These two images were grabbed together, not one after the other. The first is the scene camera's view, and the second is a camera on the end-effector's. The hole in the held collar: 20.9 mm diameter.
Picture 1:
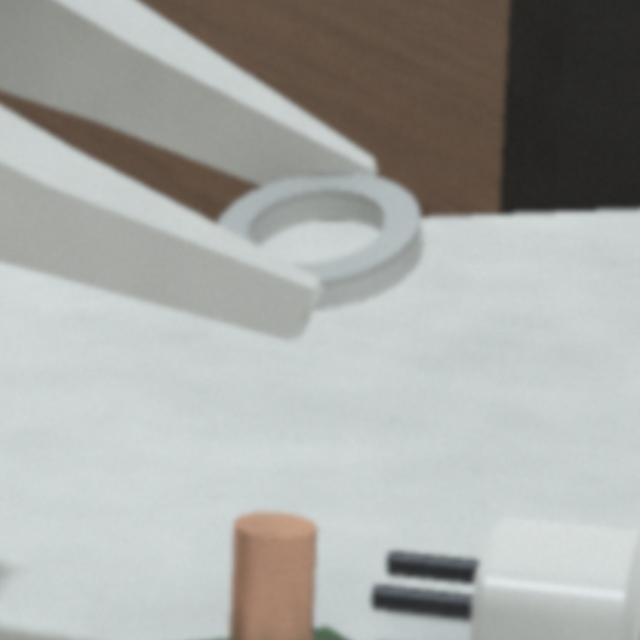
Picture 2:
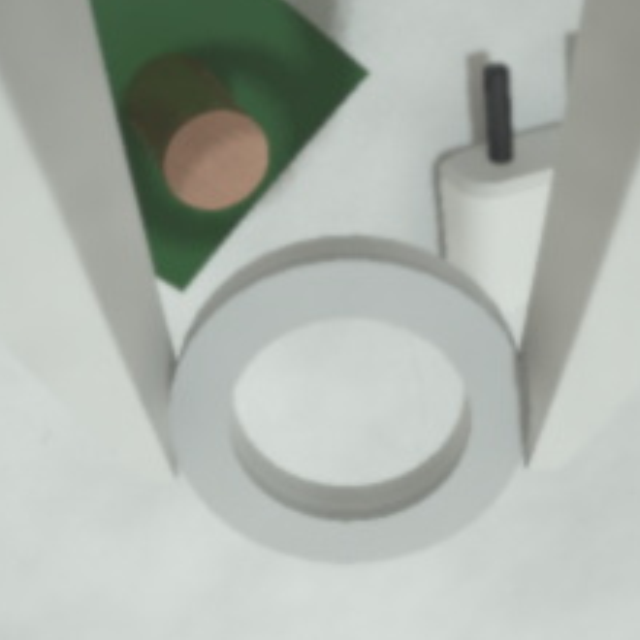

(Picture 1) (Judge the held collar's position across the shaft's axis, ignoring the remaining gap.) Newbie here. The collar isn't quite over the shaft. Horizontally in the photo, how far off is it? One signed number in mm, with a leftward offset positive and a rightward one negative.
-5 mm

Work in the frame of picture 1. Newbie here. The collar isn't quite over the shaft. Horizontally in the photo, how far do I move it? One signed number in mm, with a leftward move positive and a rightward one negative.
+5 mm

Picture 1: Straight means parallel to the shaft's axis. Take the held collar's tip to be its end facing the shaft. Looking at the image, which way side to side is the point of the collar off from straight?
Right

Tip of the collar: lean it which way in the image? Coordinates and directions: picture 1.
Left

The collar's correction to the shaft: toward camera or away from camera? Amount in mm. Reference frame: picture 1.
Away from camera, 1 mm.

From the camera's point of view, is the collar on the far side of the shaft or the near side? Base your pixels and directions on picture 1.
The near side

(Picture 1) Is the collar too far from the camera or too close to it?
Too close to the camera, by 1 mm.

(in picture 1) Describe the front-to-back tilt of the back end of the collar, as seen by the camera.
Leaning toward the camera
